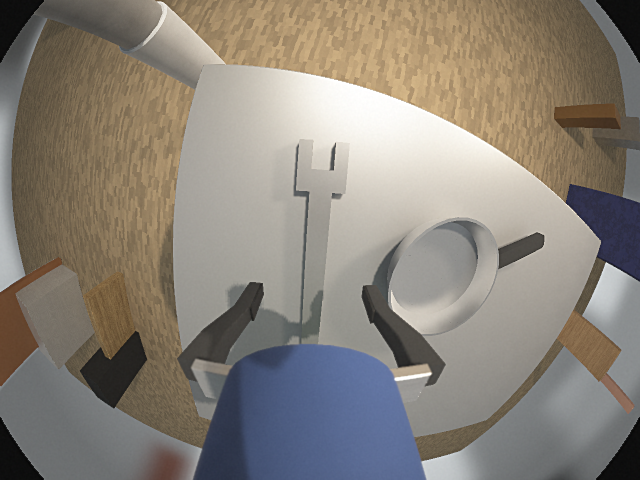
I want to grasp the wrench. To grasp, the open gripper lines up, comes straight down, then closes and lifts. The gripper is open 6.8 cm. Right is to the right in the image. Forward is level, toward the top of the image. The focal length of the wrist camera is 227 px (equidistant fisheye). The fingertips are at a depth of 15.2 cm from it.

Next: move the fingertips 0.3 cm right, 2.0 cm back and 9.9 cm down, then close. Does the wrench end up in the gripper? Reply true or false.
true
